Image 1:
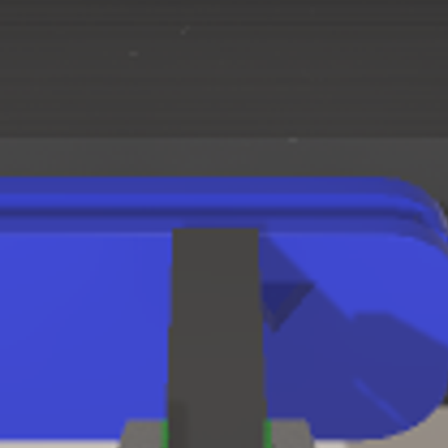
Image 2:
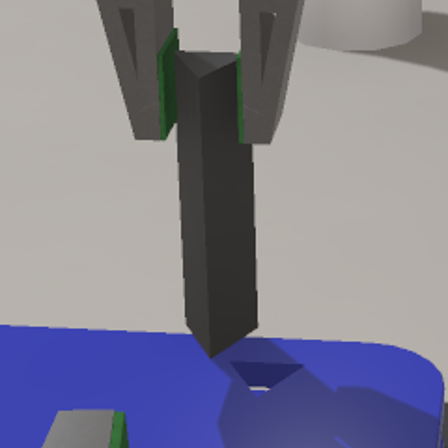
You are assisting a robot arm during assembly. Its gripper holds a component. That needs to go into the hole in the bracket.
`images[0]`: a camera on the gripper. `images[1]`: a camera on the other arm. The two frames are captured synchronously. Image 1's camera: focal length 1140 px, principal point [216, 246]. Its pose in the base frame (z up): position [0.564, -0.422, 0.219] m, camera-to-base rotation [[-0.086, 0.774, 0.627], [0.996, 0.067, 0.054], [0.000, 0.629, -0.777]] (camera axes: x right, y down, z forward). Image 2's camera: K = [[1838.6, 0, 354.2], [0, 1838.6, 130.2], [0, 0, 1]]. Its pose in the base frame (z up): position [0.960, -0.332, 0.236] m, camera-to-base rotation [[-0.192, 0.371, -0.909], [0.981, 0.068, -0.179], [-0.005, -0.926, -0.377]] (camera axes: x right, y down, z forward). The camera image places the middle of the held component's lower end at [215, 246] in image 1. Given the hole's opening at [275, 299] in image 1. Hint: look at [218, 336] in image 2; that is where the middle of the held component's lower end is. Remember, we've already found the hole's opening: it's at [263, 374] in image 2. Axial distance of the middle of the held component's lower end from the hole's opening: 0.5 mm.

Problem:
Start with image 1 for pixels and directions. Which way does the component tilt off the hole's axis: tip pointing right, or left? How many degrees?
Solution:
0°
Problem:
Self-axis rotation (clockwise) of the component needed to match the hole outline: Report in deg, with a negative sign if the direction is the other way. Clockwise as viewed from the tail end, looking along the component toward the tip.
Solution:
0
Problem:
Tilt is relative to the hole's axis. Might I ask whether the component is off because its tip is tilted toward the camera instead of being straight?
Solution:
Yes
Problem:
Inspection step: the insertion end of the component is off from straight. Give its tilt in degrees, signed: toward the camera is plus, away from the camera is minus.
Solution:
2°
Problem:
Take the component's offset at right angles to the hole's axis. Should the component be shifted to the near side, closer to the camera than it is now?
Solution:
No
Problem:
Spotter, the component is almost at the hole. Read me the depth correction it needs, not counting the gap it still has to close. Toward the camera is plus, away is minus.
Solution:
-12 mm
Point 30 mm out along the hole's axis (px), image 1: [284, 436]
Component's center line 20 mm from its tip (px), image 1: [215, 337]
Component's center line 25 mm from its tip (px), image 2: [213, 212]
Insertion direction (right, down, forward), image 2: [0.00, 0.93, 0.38]
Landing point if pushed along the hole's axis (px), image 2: [218, 339]
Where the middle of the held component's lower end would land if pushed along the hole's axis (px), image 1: [215, 244]
